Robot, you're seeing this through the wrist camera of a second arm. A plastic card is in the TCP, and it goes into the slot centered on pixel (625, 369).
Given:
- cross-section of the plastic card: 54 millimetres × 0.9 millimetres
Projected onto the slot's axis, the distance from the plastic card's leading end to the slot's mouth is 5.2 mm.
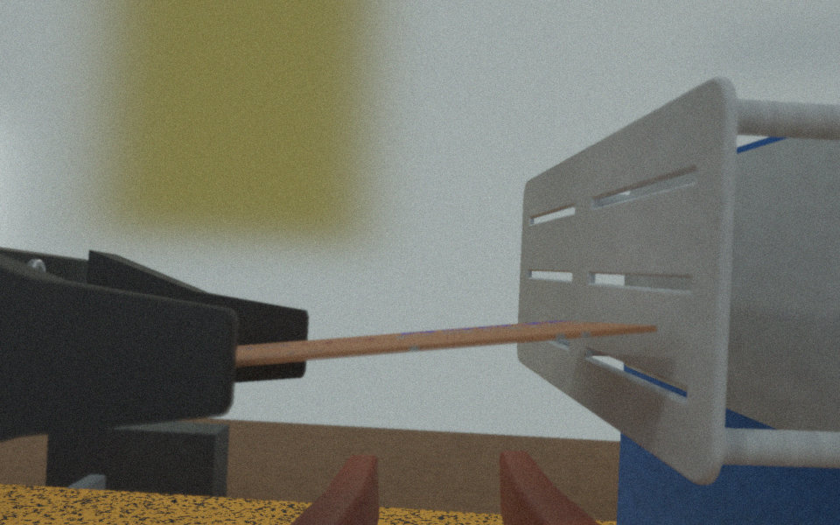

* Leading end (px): (599, 324)
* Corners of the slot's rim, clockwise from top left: (585, 348), (684, 388), (684, 401), (585, 357)
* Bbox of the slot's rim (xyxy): [585, 348, 684, 401]
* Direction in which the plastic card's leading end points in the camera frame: [0.99, -0.07, 0.09]
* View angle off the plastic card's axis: 72°
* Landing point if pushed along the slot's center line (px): (627, 325)
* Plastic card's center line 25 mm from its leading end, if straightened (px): (462, 319)
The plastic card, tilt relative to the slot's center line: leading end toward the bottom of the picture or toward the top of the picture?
Up
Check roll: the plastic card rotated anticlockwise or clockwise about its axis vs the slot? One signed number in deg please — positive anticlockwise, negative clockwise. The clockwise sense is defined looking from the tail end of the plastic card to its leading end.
3
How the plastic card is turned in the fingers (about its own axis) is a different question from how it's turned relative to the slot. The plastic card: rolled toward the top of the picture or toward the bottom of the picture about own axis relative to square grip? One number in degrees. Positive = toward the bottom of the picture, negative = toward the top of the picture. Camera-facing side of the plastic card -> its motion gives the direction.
1
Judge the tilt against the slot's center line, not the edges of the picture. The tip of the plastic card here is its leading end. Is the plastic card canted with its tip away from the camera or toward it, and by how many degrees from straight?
Tip away from the camera, 2°
